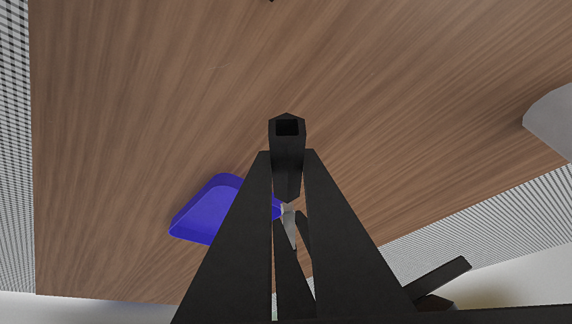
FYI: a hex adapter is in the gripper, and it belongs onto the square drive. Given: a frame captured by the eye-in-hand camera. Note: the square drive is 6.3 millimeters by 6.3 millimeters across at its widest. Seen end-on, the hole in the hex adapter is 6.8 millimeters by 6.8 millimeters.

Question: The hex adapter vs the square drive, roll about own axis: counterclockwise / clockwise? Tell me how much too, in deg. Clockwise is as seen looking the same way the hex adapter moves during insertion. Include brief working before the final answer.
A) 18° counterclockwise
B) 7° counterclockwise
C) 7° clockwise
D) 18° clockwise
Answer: Across its leading end, its midline runs from (274, 191) to (299, 190)
Matched to the square drive, that would run from (274, 192) to (298, 188)
So it's rolled about 7° clockwise
Answer: C

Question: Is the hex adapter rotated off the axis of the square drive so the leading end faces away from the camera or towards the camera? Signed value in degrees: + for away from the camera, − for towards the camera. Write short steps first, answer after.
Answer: If it were straight, the hex adapter would be seen about 34° from end-on
It's seen about 27° from end-on
Its rear end leans 34 - 27 = 7° towards the camera, so its leading end points away from the camera
Answer: 7

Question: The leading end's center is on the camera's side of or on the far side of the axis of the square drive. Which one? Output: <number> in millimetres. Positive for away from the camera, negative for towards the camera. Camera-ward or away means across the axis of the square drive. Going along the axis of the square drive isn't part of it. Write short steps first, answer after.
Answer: Leading end at (286, 190), square drive at (287, 207)
Gap along the axis ≈ 12.2 mm
Pushed straight on, it lands at (287, 205)
Its miss has a component of 1.9 px away from the camera
Scale that way ≈ 1.82 px/mm
Offset = 1.9 / 1.82 = 1.0 mm
Answer: 1.0

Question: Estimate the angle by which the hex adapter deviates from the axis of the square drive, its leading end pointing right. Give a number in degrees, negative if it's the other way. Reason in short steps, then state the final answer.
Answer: Leading end at (286, 190)
30 mm back along its center line: (286, 148)
If it were straight, that would be at (283, 141)
The difference has a component of 2.7 px right
At about 2.95 px/mm, that's 2.7 / 2.95 = 0.9 mm
Its rear end leans asin(0.9 / 30) = 2° that way, so its leading end points left
Answer: -2
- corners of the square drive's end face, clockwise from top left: (281, 203), (291, 201), (293, 210), (283, 212)
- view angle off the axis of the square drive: 30°
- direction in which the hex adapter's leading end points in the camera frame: [-0.01, 0.58, 0.81]
